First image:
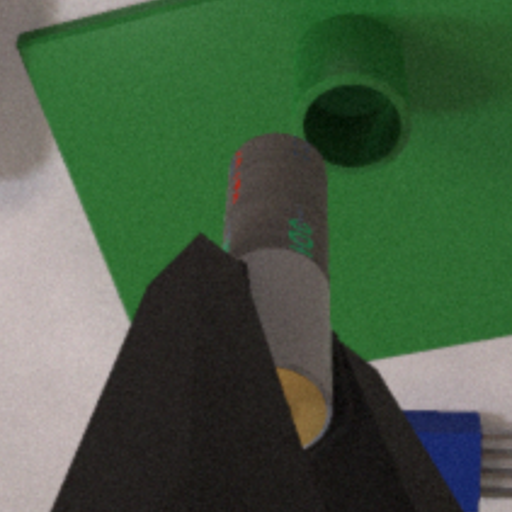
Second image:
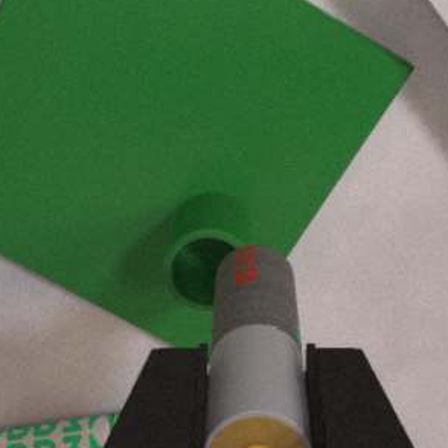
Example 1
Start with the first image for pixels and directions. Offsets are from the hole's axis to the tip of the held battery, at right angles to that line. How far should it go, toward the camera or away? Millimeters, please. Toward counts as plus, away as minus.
-1.7 mm

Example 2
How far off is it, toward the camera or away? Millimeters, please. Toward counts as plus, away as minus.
+1.7 mm

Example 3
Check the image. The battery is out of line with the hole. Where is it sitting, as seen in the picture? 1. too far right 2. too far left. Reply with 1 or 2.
2

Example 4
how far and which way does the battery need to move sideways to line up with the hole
11.1 mm right
